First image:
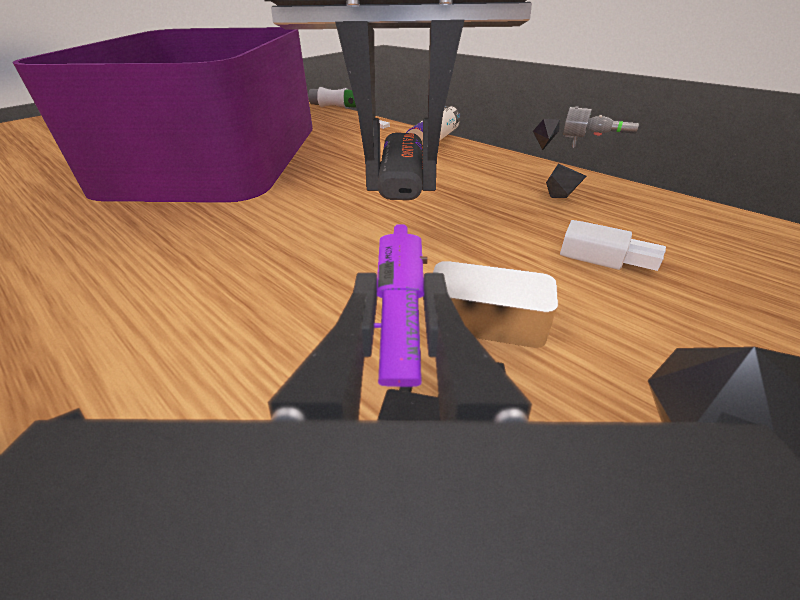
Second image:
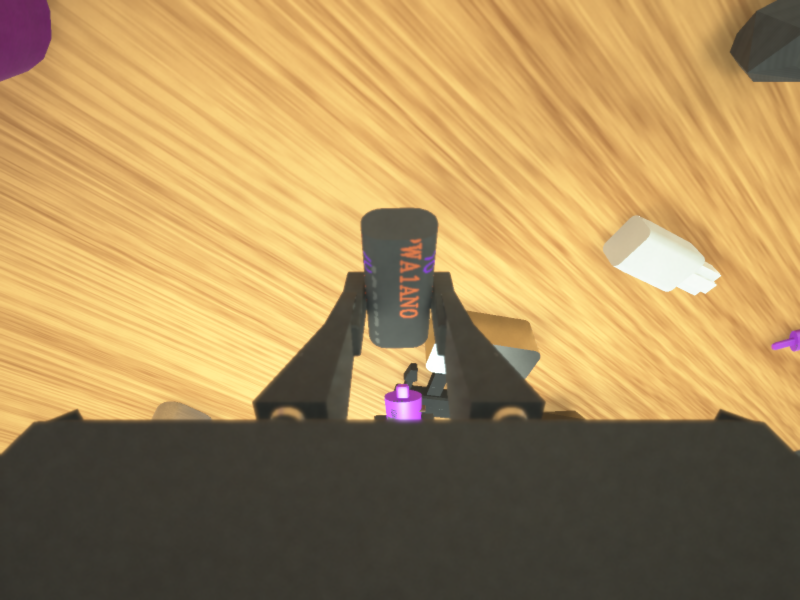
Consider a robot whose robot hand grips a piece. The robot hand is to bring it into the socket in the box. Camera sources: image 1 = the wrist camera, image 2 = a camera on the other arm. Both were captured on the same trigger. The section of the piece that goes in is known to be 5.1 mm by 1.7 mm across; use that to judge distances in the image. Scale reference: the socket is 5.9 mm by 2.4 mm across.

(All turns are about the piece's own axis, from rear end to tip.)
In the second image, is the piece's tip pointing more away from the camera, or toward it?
toward
